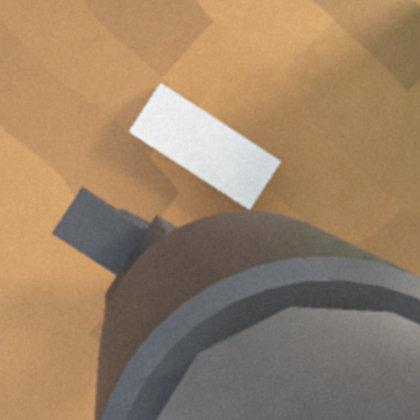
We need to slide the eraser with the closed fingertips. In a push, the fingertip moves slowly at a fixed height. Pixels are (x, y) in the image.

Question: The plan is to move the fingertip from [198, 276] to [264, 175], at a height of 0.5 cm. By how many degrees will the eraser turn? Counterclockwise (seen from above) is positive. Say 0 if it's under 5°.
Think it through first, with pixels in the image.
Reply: In the image, it goes mostly up.
The center of mass is at [203, 146].
The push's line passes right of the center of mass.
Pushing up, right of the center of mass, turns it counterclockwise.
Answer: 38
